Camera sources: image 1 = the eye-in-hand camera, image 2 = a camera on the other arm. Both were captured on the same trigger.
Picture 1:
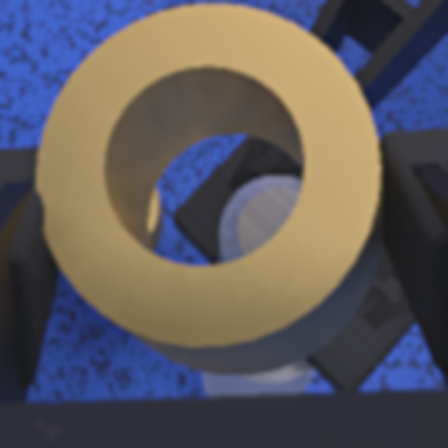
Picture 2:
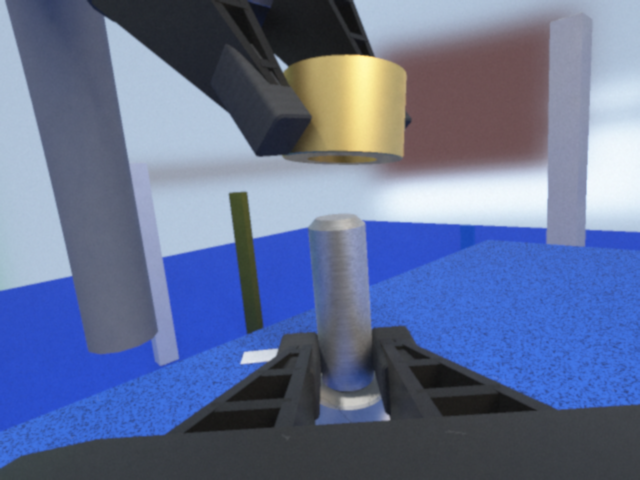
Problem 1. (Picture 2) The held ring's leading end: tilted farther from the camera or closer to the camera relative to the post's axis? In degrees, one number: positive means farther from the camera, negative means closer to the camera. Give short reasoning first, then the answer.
If it were straight, the held ring would be seen about 90° from end-on
It's seen about 96° from end-on
Its tail end leans 96 - 90 = 6° farther from the camera, so its leading end points closer to the camera
Answer: -6
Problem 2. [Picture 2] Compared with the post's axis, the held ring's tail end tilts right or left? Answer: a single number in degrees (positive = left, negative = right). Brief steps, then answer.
Leading end at [342, 159]
10 mm back along its center line: [342, 117]
If it were straight, that would be at [339, 117]
The difference has a component of 3.9 px right
At about 4.14 px/mm, that's 3.9 / 4.14 = 0.9 mm
Its tail end leans asin(0.9 / 10) = 5° that way, so its leading end points left
Answer: -5
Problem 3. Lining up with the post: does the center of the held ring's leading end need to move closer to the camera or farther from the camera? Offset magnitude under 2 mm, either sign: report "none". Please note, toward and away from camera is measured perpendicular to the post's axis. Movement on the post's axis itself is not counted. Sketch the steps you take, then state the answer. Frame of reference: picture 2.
Picture 2: leading end at [342, 159], post at [335, 216]
Picture 1: leading end at [232, 217], post at [281, 231]
Let g be the gap along the axis, d the offset away from picture 2's camera, and s the offset to the right in picture 2
s ≈ 2.5 mm
In picture 2 it looks 13.9 mm out along the axis: 0.99 g + 0.15 d = 13.9
In picture 1 it looks 0.2 mm out along the axis: 0.24 g - 0.82 d + 0.52 s = 0.2
Solving: g = 13.2 mm, d = 5.2 mm
Answer: Closer
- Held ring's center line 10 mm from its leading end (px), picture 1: [218, 190]
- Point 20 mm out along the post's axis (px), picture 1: [292, 180]
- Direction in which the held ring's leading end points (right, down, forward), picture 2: [-0.02, 0.99, 0.11]
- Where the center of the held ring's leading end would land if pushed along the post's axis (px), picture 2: [345, 212]
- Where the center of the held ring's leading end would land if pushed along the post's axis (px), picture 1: [231, 248]
